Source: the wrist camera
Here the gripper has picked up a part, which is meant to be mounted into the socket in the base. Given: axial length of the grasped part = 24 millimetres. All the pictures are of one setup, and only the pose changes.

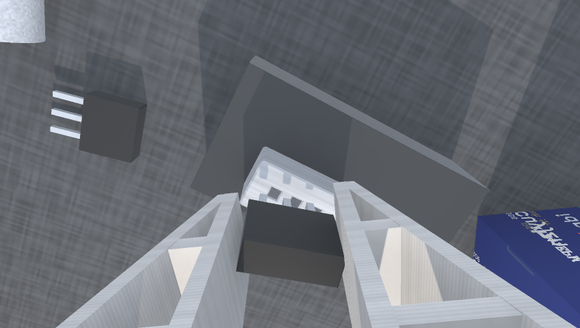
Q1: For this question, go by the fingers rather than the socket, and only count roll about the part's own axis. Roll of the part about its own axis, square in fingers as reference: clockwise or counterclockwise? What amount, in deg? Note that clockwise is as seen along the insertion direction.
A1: clockwise, 19 degrees
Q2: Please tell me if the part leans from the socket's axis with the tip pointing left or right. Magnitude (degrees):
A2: left, 2 degrees
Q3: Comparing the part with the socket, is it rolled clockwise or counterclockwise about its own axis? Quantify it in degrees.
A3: counterclockwise, 15 degrees
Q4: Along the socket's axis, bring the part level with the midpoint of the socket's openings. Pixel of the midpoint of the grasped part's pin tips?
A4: [286, 197]

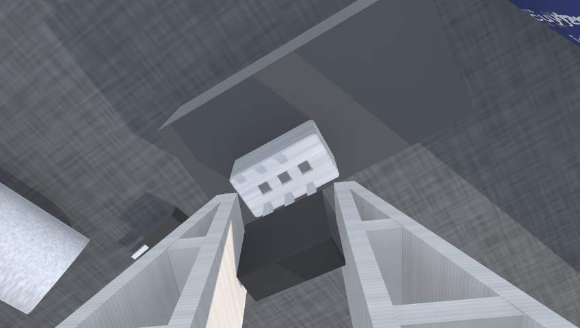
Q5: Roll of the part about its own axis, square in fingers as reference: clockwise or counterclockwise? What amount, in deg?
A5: counterclockwise, 21 degrees
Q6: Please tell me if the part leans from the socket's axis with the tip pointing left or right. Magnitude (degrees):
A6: 0 degrees
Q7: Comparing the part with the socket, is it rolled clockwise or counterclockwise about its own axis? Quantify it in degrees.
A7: clockwise, 2 degrees
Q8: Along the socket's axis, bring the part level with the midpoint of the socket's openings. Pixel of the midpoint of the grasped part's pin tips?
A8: [289, 186]
